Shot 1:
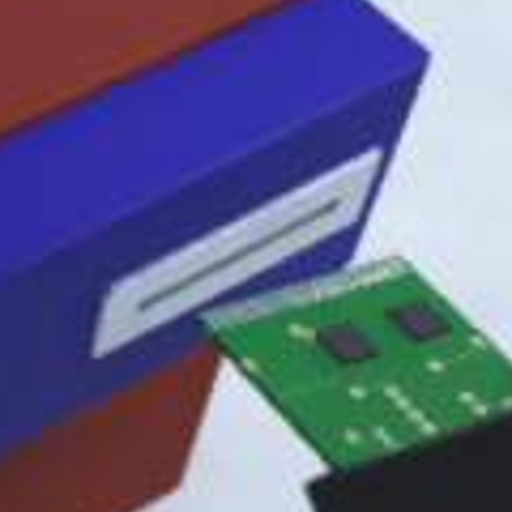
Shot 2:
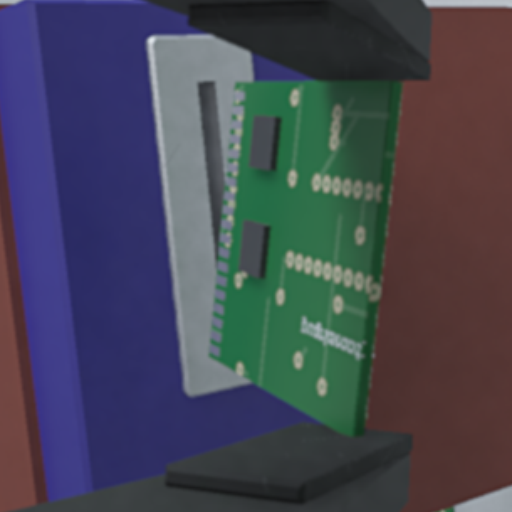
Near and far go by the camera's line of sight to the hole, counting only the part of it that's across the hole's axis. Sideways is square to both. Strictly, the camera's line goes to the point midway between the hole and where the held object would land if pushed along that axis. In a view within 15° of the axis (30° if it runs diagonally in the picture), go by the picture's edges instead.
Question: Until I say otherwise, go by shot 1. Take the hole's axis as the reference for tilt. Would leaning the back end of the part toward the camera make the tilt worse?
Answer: Yes

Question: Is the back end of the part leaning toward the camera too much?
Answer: Yes

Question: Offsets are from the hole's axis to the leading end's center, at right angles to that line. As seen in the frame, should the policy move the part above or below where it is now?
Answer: Below

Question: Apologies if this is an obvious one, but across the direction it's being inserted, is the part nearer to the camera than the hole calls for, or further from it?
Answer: nearer

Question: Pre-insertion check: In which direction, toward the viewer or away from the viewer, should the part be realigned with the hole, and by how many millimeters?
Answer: Away from the viewer, 3.9 mm

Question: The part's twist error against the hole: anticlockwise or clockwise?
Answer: The twist error is clockwise.
